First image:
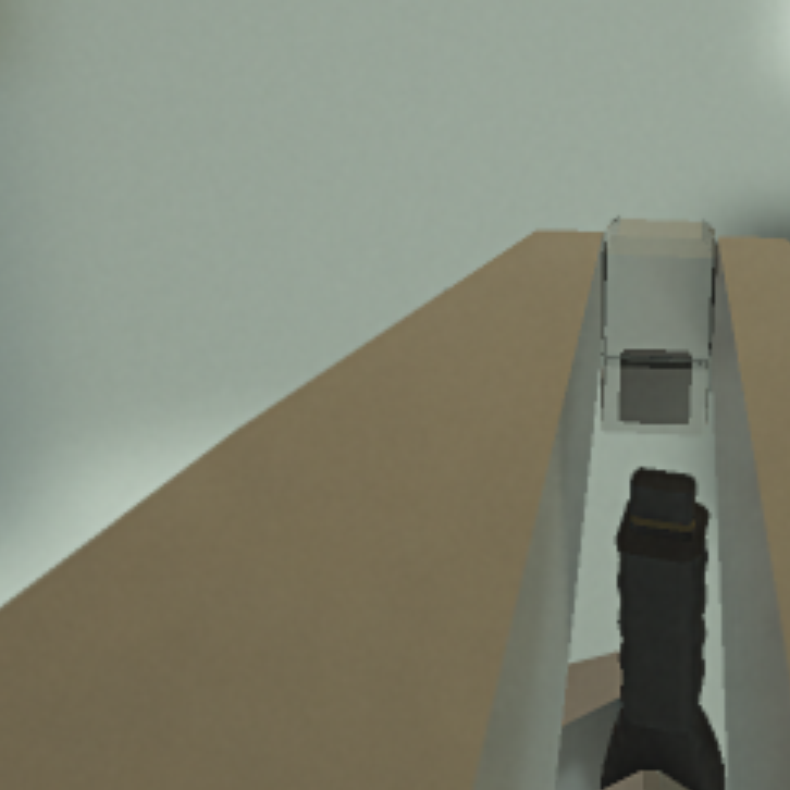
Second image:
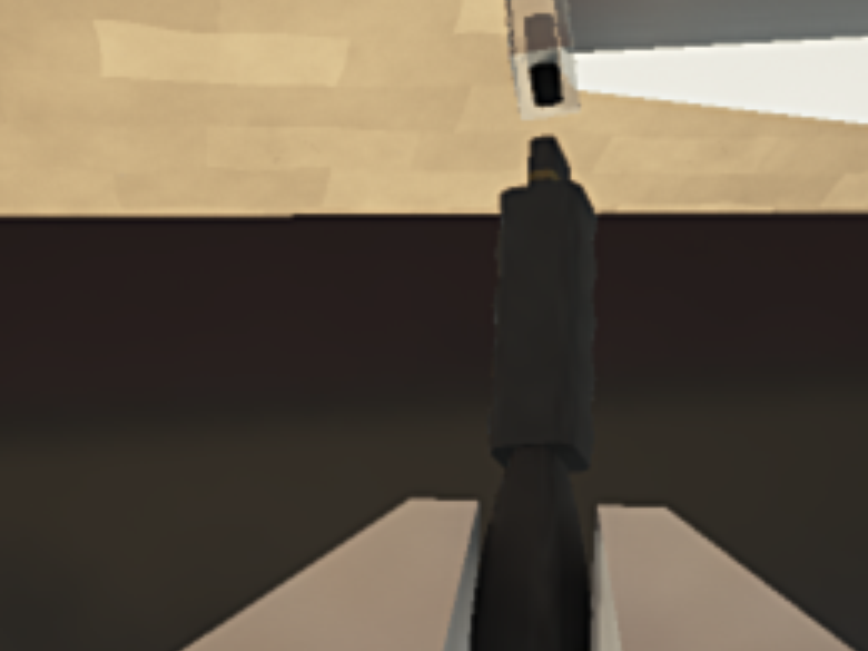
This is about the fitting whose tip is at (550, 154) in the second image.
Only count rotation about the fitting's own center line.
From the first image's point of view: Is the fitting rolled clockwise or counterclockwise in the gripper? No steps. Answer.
Clockwise
